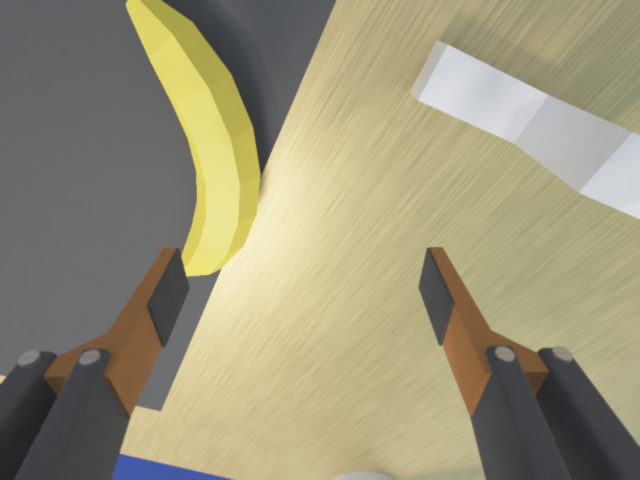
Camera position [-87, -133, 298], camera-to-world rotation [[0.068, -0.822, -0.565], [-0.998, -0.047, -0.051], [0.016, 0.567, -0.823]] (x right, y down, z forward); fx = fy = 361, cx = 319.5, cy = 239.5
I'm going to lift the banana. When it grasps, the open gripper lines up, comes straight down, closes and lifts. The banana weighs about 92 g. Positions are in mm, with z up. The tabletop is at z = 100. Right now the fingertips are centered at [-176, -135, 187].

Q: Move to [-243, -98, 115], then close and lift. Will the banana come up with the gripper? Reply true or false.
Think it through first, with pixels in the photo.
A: Open fingertips: [175, 275] and [317, 274]
Their height above the table: 15 mm
Way in: clear.
The fingers overlap it by 9 mm from their tips.
They meet a corner or a slope.
That's too steep for friction to hold.
Answer: false

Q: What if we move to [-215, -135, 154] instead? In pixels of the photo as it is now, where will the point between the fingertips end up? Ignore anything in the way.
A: [302, 285]

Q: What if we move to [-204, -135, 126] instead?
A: [304, 238]

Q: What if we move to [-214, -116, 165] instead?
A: [263, 297]

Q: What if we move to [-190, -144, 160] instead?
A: [323, 254]
